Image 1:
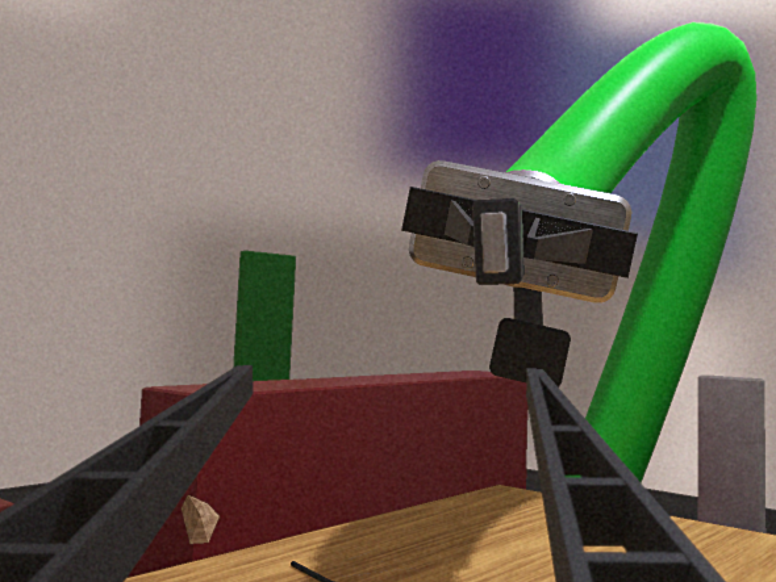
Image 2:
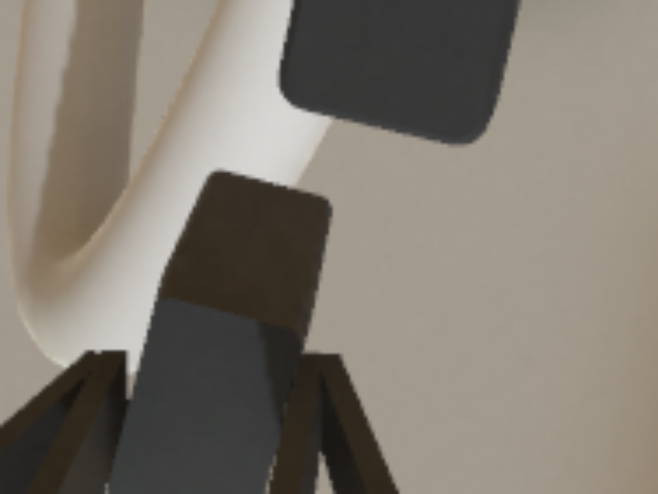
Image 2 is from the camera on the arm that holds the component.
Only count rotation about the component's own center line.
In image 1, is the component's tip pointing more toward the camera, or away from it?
Toward
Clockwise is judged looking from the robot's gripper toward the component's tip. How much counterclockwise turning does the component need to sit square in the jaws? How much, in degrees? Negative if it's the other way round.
14
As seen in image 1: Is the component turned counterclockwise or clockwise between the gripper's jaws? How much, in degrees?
14° counterclockwise
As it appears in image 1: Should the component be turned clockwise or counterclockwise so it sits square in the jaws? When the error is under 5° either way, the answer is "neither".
Clockwise
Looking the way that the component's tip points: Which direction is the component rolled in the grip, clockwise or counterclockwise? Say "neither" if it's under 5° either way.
Clockwise
